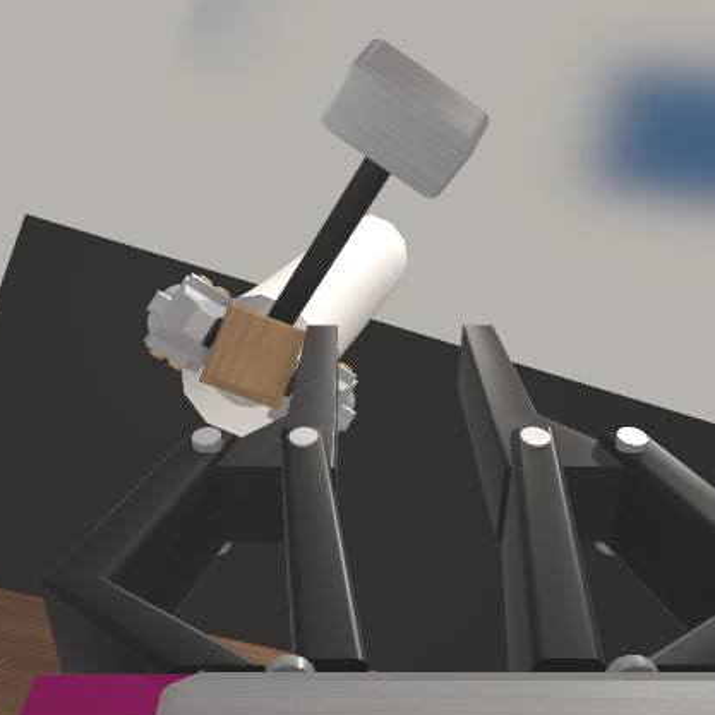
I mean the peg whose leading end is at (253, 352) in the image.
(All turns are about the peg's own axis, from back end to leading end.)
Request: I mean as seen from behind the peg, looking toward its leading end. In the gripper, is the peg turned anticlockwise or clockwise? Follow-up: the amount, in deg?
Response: clockwise, 11 degrees
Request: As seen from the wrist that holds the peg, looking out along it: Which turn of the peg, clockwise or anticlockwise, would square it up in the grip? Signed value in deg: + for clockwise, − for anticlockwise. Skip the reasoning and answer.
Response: -11
